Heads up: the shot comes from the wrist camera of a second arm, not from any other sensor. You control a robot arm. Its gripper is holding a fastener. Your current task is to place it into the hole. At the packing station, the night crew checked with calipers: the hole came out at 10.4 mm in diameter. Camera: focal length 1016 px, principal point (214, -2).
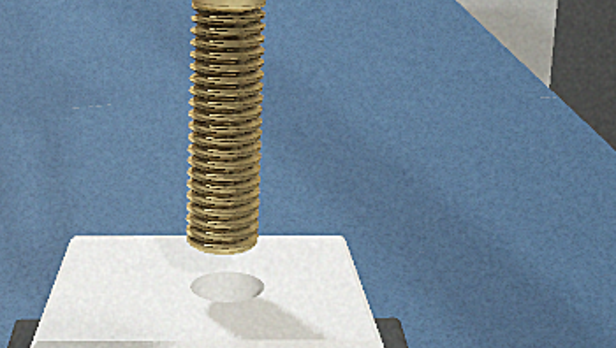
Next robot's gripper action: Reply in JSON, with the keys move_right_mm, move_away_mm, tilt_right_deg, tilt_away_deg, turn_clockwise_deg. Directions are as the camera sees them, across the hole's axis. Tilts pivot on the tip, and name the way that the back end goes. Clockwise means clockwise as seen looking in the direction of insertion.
{"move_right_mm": 0.7, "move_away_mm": 3.2, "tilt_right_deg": -2, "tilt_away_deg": 1, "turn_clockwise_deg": 0}
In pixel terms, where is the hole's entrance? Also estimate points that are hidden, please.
(227, 286)
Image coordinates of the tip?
(222, 241)
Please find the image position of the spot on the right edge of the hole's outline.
(264, 286)
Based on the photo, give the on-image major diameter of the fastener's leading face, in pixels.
71 px
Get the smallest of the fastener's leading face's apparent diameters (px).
27 px
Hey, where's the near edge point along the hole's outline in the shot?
(227, 302)
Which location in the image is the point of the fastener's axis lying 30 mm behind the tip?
(228, 22)
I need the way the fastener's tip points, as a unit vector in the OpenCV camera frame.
[-0.03, 0.99, 0.15]
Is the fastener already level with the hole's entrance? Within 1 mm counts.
No
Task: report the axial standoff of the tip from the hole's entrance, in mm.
8 mm
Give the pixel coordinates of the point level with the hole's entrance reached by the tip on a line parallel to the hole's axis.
(222, 295)
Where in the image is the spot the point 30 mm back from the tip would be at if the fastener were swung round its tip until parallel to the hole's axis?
(221, 21)
